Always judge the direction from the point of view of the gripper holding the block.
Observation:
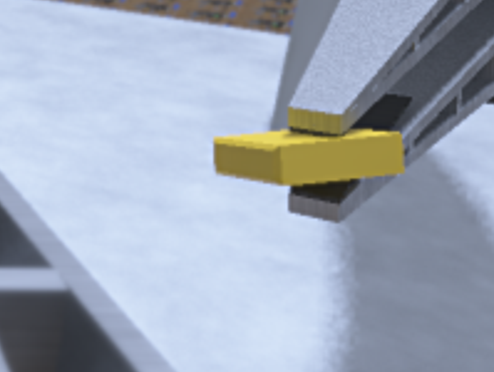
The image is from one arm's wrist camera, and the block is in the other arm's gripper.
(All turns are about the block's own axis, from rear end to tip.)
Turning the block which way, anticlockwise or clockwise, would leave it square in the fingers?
Anticlockwise
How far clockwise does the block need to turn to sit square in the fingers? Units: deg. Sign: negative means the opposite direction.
-19
